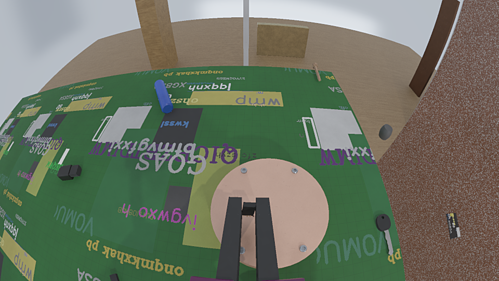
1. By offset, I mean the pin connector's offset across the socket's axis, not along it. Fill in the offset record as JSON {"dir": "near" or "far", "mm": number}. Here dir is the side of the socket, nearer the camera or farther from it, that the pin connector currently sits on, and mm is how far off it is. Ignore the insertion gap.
{"dir": "near", "mm": 2.9}
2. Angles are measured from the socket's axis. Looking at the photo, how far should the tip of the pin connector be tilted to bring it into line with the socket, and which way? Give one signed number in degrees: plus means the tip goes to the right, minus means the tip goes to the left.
4°
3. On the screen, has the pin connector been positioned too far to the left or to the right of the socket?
It has been positioned too far to the left.
